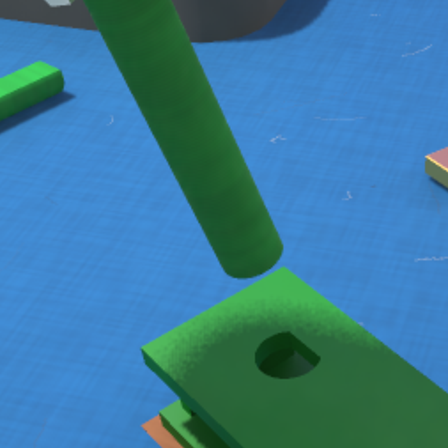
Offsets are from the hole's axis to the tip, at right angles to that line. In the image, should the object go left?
No
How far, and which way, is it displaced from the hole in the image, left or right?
2.8 mm left
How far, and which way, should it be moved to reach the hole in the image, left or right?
2.8 mm right
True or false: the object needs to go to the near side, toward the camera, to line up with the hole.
False
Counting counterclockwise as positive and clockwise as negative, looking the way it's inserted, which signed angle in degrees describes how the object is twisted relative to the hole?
28°
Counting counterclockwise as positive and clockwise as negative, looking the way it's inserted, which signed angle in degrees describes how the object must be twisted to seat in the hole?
-28°
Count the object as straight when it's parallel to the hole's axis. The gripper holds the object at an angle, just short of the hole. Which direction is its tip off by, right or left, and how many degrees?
Right, 13 degrees
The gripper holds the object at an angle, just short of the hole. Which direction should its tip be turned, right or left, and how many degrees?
Left, 13 degrees
